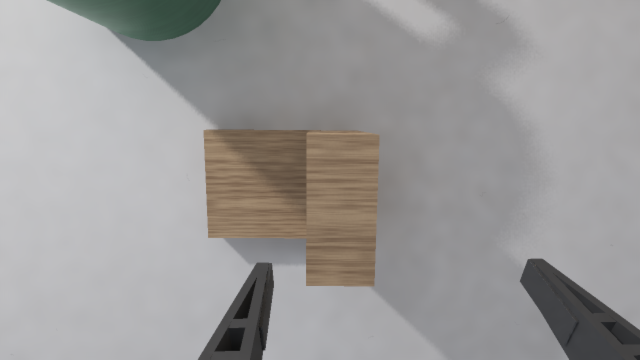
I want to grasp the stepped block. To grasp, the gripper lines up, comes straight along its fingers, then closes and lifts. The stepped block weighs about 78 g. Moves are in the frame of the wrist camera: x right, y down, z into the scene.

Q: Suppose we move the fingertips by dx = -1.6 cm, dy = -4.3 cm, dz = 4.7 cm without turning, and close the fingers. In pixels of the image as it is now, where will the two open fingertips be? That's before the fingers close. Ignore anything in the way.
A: (250, 145) and (424, 143)

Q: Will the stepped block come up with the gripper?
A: Yes.
